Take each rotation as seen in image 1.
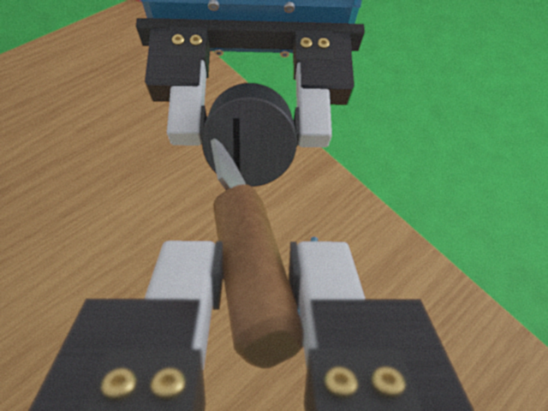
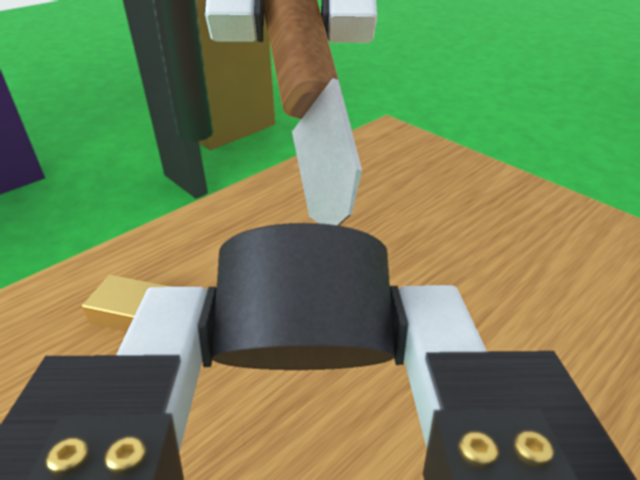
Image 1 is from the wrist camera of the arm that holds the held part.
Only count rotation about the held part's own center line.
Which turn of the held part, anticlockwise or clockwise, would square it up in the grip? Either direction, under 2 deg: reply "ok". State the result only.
Clockwise

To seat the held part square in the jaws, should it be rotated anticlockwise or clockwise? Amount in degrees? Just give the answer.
29 deg clockwise
